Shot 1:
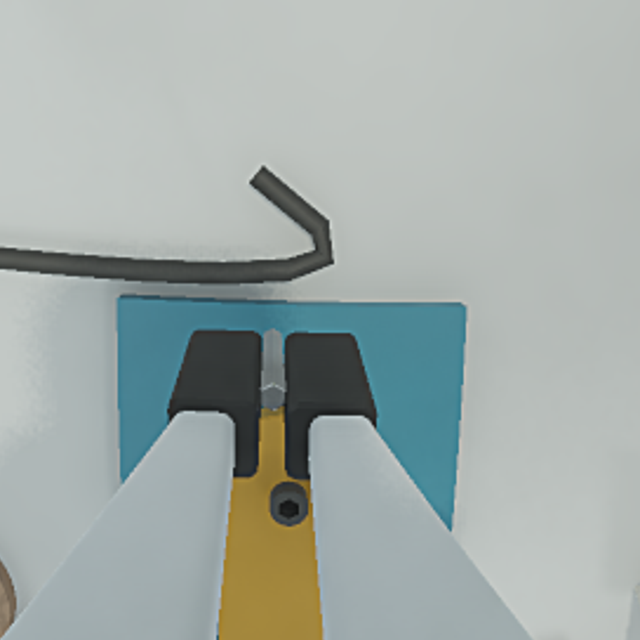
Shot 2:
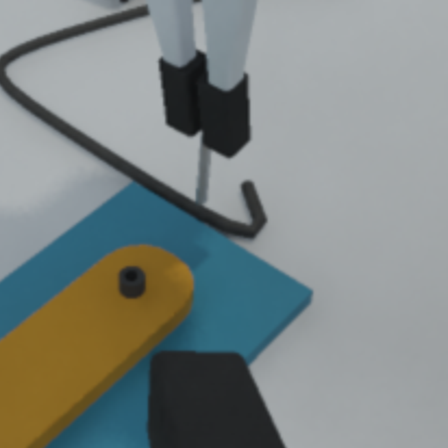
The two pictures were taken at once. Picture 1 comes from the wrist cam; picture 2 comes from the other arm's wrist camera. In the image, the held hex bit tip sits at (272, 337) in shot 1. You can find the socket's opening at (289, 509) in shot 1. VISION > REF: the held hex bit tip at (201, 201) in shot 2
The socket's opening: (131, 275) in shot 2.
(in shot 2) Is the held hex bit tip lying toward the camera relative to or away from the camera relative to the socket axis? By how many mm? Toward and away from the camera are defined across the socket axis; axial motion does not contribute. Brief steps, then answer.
Shot 2: leading end at (201, 201), socket at (131, 275)
Shot 1: leading end at (272, 337), socket at (289, 509)
Let g be the gap along the axis, d the offset away from shot 2's camera, and s the offset to the right in shot 2
s ≈ 17.8 mm
In shot 2 it looks 19.3 mm out along the axis: 0.67 g + 0.74 d - 0.04 s = 19.3
In shot 1 it looks -27.9 mm out along the axis: 0.42 g - 0.72 d - 0.55 s = -27.9
Solving: g = 1.3 mm, d = 25.9 mm
Final answer: Away, 25.9 mm
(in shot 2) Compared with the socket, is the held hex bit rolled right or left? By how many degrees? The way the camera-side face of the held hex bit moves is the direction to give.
Can't tell exactly from this view: probably between 28 degrees left and 4 degrees right. A closer look or another angle would help.
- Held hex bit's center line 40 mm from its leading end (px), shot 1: (273, 394)
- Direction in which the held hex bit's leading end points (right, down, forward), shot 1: [-0.08, 0.08, 0.99]
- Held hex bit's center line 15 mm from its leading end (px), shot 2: (204, 158)
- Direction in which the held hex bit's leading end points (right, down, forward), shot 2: [-0.03, 0.80, 0.60]
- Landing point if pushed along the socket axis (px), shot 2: (201, 204)
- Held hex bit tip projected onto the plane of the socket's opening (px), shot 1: (272, 336)
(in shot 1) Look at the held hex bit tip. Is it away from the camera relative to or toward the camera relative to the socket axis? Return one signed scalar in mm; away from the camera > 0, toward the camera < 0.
-31.3
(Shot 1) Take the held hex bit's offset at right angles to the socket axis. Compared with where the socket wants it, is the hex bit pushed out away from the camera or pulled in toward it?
Pulled in
